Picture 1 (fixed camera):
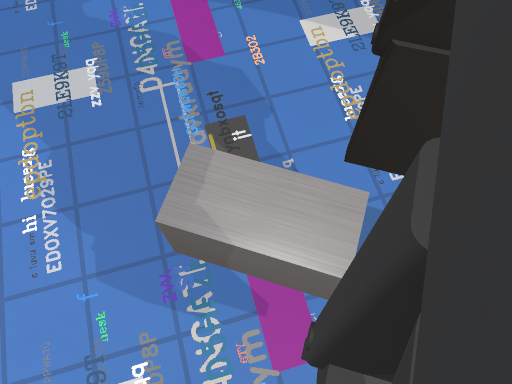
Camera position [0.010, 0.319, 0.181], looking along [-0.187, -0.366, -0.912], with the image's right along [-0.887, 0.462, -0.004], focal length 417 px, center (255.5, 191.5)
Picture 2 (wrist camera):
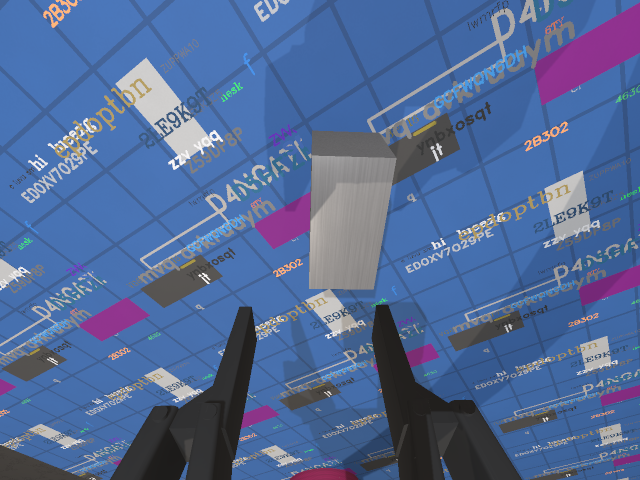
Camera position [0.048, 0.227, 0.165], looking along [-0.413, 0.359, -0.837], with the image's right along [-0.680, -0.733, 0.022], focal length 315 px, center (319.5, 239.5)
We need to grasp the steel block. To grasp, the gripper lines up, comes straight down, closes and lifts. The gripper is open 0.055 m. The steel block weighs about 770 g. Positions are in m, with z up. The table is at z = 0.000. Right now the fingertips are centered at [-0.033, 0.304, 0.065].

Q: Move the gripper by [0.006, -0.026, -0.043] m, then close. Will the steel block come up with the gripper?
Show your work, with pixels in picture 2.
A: Open fingertips: [289, 232] and [391, 231]
Their height above the table: 0.021 m
Way in: clear.
The fingers overlap it by 0.018 m from their tips.
Width at the pads: 0.035 m
Once gripped, the pads press on it head-on.
Weight: about 770 g
Center of mass: [343, 211], 0.012 m horizontally from the middle of where it's gripped
The pads can hold that.
Answer: Yes
